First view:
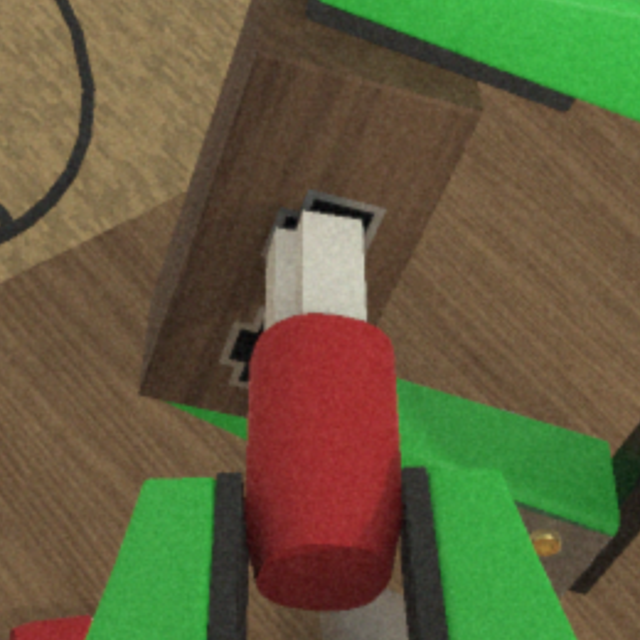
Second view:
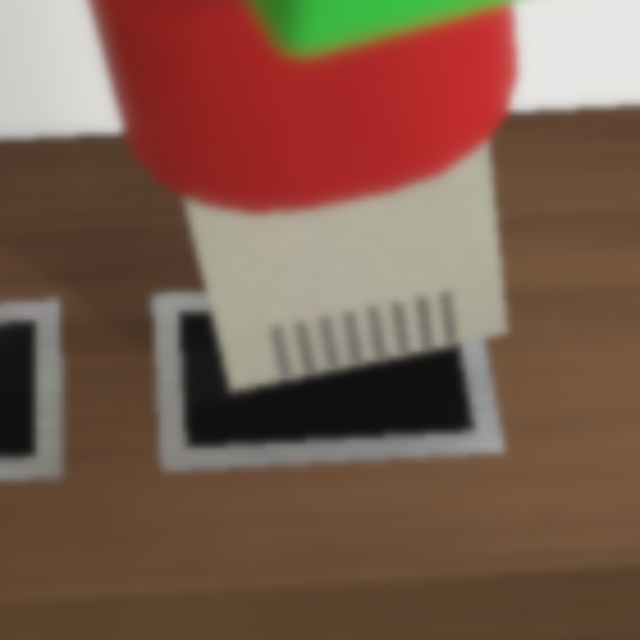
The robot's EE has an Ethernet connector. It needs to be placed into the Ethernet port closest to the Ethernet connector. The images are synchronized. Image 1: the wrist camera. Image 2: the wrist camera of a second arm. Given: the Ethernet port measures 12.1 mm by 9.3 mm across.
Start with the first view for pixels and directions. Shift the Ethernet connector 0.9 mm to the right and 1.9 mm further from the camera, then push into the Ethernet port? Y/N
No. Swing the Ethernet connector's rear end 8° nearer to the camera, pivoting on its tip. Turn it 5° clockwise, as seen from its rear end. Then make that move, and slide it straight in.
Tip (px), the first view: [319, 249]
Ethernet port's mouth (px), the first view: [327, 245]
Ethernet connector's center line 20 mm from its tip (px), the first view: [321, 397]
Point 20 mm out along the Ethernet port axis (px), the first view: [331, 372]
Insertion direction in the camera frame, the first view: [0.00, -0.63, 0.77]
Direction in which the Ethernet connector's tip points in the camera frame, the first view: [0.00, -0.73, 0.68]
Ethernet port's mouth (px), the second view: [322, 371]
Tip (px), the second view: [354, 301]
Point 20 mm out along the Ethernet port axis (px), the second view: [329, 41]
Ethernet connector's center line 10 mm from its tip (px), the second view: [328, 151]
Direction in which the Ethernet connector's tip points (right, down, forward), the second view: [0.15, 0.72, 0.68]
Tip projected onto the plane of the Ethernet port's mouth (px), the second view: [353, 341]
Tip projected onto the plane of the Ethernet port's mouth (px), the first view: [319, 233]
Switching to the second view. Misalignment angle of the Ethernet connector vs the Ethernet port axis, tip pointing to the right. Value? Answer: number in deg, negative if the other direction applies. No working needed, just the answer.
7
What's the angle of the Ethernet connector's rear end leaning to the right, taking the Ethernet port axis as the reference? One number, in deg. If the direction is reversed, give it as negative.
-7
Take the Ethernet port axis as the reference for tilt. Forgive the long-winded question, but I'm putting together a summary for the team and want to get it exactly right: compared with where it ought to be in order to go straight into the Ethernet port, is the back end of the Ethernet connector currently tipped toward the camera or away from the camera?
Toward
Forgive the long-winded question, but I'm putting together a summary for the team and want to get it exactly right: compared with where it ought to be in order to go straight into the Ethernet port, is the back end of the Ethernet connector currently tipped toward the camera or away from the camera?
Toward
